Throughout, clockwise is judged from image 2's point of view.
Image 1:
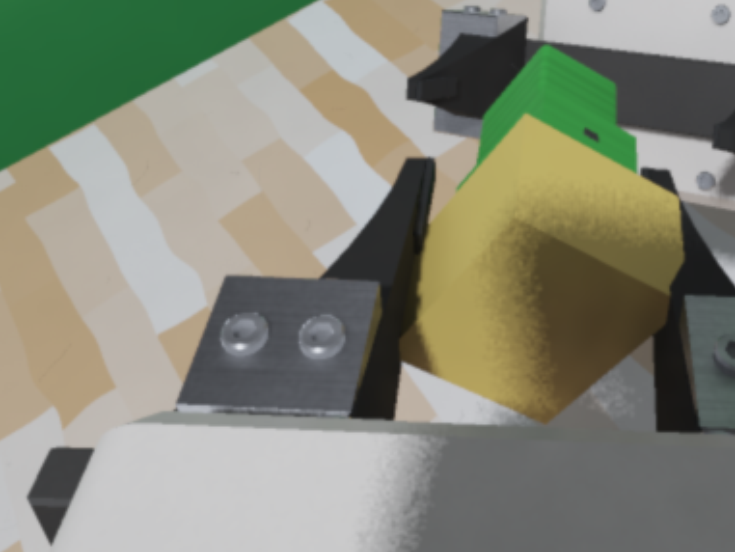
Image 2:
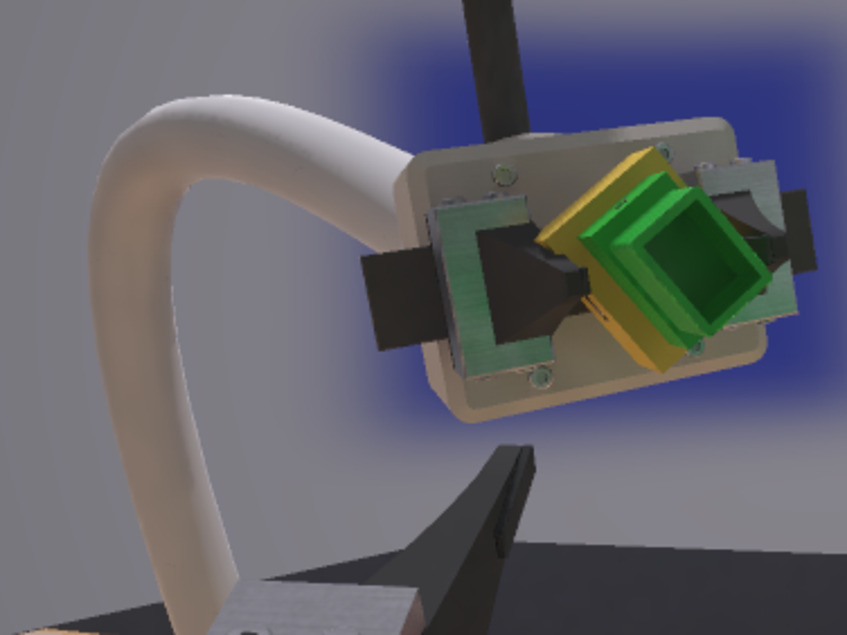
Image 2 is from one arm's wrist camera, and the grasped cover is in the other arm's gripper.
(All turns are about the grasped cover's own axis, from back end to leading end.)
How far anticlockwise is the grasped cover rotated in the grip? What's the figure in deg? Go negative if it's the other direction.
+31.6
